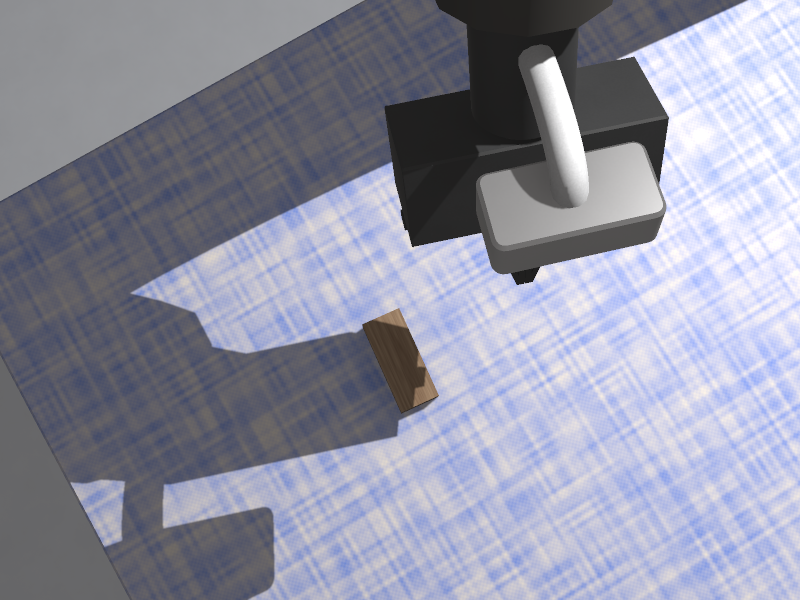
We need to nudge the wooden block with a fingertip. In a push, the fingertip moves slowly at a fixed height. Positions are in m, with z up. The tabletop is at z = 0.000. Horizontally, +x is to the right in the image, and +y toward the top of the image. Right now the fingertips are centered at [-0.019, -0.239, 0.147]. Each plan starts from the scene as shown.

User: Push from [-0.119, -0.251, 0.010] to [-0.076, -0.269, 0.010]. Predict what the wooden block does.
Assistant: It slides, and turns clockwise by about 30° (seen from above).

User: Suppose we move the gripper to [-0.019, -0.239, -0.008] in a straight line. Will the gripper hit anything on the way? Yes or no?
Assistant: Yes

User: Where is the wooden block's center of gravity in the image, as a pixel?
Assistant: [400, 361]

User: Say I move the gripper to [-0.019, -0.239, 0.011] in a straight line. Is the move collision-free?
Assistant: Yes.

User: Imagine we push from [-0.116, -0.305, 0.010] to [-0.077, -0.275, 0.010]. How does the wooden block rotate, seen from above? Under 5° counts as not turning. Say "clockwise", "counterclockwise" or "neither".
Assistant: counterclockwise

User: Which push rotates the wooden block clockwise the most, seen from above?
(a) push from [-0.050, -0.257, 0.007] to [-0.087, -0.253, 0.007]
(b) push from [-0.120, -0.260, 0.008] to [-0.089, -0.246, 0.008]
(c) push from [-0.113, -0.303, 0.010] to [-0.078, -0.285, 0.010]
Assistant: (b)

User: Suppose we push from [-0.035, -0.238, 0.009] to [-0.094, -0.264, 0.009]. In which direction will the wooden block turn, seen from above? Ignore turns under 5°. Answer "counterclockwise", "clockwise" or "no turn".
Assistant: counterclockwise

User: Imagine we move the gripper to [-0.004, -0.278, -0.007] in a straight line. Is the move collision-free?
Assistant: No.

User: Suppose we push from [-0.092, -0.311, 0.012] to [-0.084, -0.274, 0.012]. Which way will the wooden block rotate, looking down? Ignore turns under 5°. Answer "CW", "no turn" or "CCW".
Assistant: CCW

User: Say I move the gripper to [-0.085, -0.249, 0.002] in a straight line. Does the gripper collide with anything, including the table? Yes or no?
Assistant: Yes
